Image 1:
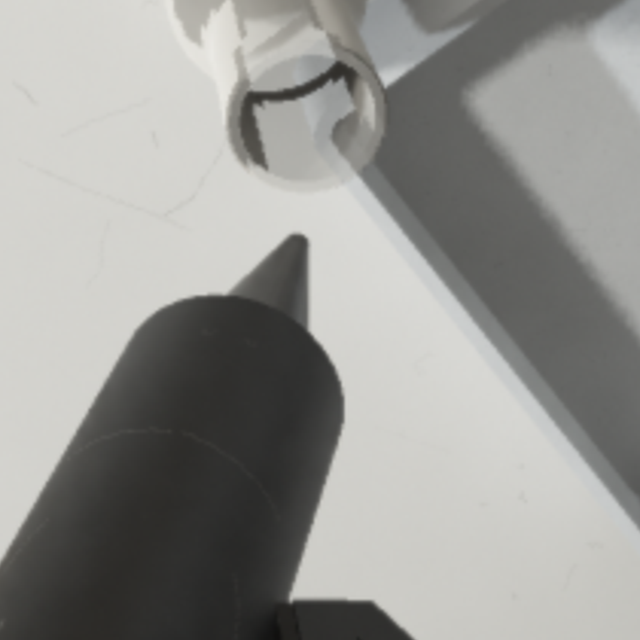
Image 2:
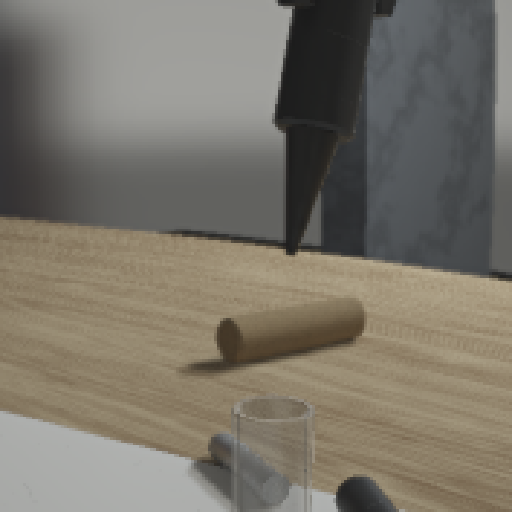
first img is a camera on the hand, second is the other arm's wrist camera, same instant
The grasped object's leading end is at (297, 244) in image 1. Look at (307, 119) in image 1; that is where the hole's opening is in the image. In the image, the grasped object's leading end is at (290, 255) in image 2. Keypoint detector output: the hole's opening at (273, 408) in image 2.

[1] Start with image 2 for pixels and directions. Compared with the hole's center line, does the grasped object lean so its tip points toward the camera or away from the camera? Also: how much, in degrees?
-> toward, 13 degrees
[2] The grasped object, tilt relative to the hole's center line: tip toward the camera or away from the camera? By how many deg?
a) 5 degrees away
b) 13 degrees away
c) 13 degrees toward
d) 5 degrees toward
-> c
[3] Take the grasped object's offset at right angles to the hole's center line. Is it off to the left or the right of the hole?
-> right
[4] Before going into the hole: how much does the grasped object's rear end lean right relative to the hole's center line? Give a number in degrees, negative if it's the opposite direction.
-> 11
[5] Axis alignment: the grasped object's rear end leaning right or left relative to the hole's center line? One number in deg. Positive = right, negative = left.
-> 11
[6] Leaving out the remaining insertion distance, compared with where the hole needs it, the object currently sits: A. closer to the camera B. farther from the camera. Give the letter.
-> B
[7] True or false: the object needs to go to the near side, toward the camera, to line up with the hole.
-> True
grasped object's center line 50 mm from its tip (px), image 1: (152, 572)
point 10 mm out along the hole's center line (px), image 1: (318, 153)
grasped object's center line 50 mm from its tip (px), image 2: (330, 32)
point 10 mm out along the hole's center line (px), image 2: (273, 364)
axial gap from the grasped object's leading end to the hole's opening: 32.9 mm
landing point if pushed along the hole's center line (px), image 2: (289, 403)
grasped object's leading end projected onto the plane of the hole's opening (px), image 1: (264, 116)
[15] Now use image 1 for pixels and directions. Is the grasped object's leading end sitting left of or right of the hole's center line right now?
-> left
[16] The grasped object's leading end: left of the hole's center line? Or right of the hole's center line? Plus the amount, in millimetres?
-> left, 4.3 mm
